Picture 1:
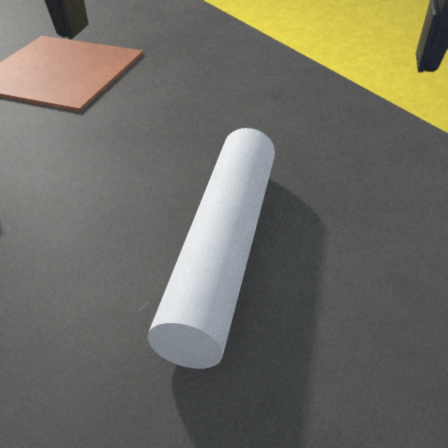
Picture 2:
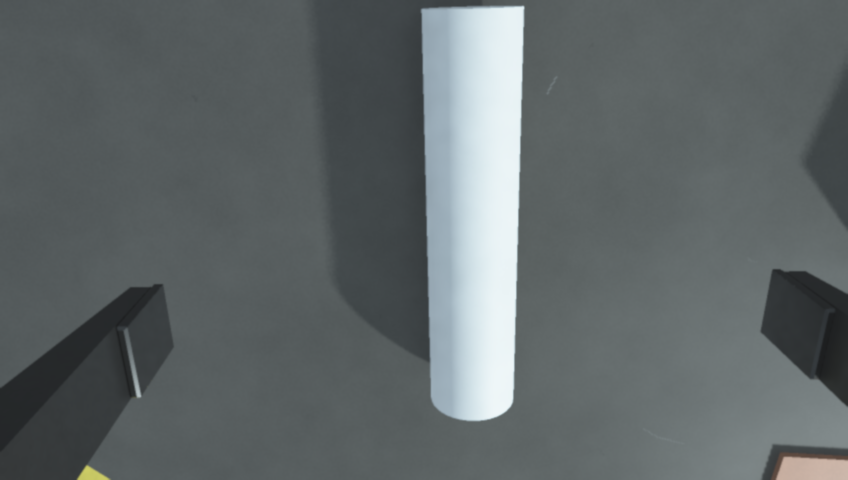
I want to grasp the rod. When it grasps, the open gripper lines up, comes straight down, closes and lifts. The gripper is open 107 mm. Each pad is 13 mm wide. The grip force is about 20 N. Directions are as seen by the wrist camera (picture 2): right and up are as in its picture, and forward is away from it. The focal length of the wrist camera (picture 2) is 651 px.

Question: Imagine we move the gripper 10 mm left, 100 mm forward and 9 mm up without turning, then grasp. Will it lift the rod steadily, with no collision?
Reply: Yes.

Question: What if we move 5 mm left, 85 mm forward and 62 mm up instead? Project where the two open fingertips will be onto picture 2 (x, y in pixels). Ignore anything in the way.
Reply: (260, 80) and (605, 74)

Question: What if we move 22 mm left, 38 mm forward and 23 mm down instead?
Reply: (140, 394) and (592, 382)
